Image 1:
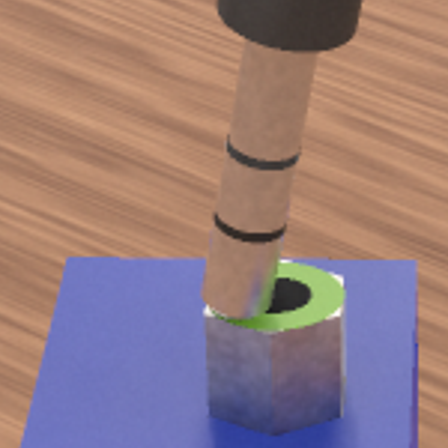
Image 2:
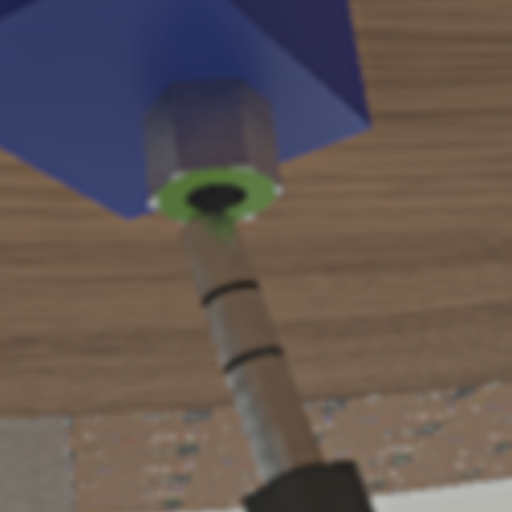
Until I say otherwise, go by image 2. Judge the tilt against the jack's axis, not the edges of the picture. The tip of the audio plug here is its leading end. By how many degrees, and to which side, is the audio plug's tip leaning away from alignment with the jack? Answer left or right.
12 degrees, left
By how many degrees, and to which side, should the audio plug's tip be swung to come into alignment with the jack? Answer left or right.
12 degrees, right
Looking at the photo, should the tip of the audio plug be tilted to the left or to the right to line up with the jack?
To the right.
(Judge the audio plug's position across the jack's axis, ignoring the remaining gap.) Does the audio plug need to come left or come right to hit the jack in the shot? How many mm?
Right, 1.5 mm
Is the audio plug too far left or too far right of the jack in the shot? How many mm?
Left, 1.5 mm
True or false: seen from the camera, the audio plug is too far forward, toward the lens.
False
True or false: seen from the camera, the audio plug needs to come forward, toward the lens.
True
